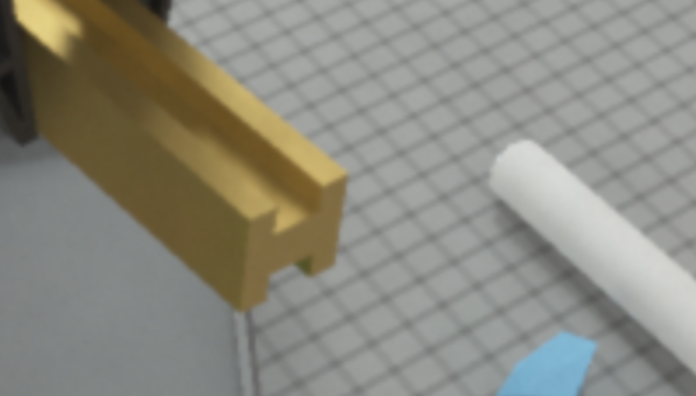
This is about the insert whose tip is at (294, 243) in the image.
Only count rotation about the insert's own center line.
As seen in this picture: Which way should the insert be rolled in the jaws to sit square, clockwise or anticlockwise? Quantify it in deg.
Anticlockwise, 9°
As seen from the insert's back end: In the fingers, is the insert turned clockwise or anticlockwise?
Anticlockwise
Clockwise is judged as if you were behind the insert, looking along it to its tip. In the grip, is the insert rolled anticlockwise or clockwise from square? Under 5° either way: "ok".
Anticlockwise
